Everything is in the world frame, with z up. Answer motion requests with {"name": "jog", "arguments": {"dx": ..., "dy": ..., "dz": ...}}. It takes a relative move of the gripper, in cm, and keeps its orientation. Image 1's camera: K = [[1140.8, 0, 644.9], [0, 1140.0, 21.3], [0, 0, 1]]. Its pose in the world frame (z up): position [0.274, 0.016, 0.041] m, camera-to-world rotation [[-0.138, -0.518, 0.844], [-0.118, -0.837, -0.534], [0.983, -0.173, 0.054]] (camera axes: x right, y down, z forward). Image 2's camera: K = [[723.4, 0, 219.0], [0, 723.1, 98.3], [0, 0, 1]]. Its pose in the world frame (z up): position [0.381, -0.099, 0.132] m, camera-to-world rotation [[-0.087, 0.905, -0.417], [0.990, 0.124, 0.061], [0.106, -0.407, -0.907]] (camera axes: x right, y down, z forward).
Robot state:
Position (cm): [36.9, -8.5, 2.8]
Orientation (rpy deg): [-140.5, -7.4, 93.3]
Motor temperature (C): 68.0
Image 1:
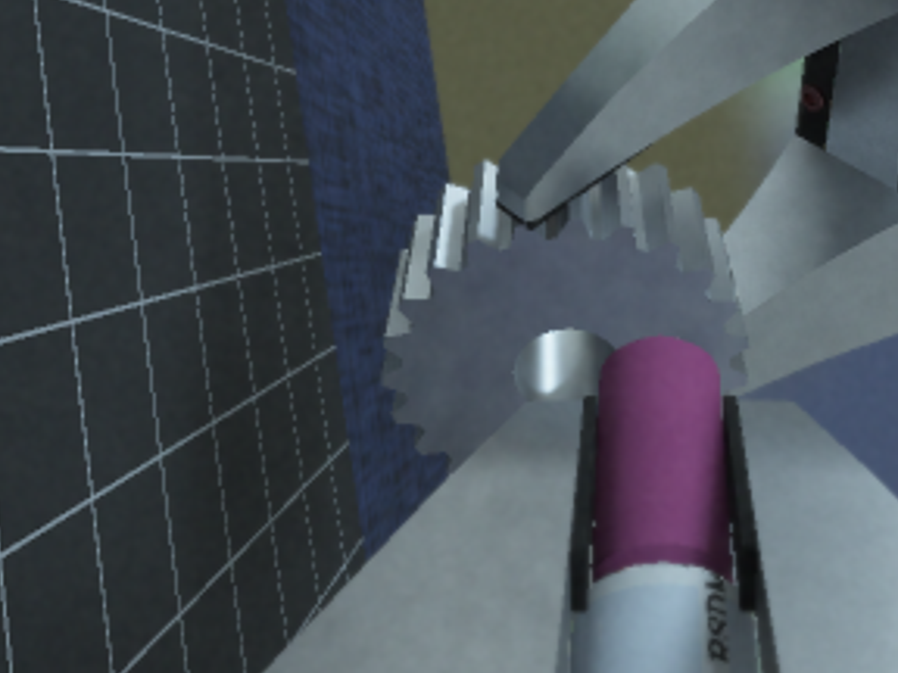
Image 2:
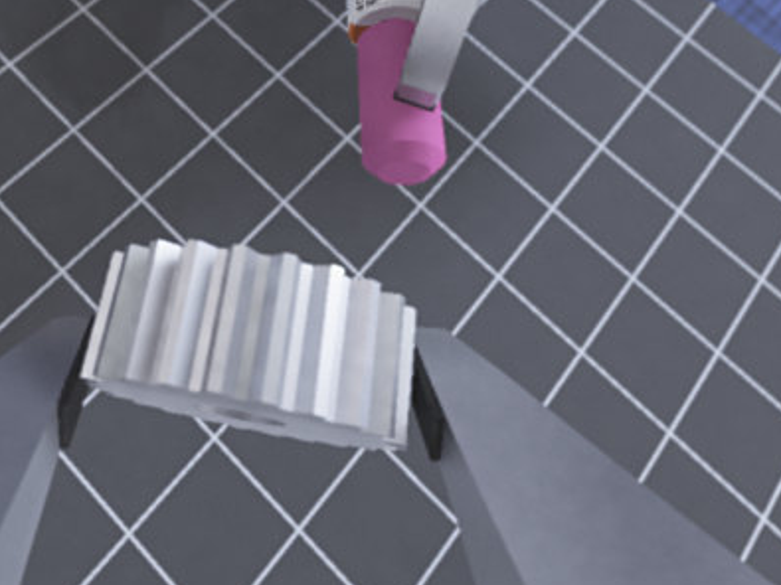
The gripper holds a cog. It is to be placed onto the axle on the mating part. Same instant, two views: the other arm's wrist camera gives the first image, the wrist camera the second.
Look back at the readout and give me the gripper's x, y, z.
[36.9, -8.5, 2.8]
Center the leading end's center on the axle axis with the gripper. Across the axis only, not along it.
{"name": "jog", "arguments": {"dx": -0.2, "dy": 1.7, "dz": 1.2}}
